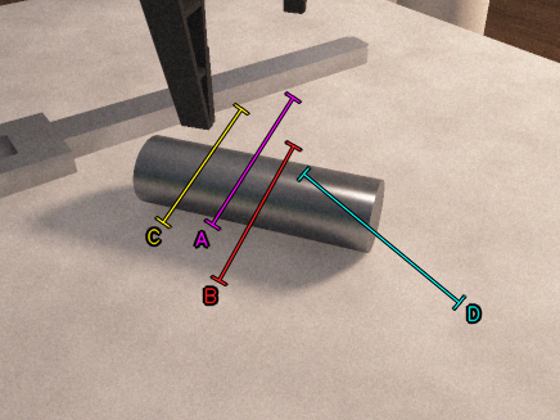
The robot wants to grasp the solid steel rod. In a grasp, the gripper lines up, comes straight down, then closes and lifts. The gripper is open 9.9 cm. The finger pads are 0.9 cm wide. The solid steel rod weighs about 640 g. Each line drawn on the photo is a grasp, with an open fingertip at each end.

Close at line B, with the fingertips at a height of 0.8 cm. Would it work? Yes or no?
Yes
